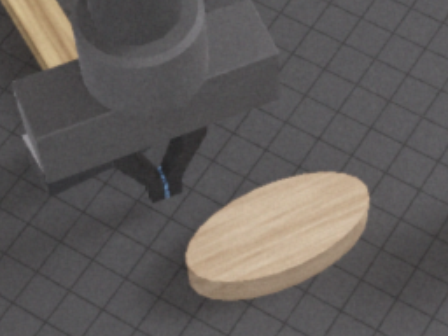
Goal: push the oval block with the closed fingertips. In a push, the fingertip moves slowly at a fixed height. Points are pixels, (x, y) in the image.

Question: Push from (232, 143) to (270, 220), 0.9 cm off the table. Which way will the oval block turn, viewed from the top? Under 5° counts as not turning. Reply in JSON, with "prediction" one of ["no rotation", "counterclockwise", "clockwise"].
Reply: {"prediction": "no rotation"}
